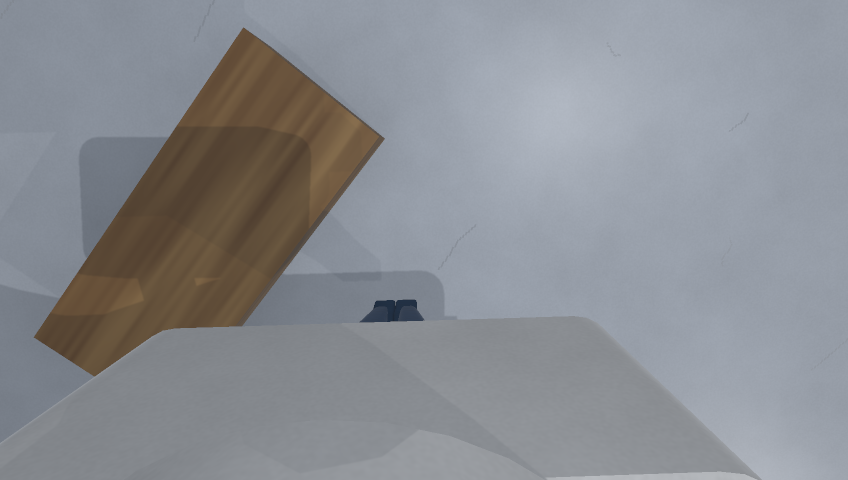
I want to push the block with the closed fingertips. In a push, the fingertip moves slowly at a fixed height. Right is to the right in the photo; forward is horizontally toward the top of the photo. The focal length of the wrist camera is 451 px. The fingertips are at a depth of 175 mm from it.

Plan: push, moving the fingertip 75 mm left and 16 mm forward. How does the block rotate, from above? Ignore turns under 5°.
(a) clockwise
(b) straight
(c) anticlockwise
a

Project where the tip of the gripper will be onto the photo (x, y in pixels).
(197, 271)

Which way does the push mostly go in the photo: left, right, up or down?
left

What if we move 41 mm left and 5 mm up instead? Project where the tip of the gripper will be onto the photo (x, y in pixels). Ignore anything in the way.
(286, 316)

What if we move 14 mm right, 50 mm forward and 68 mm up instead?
(444, 200)

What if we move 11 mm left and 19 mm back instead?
(367, 356)
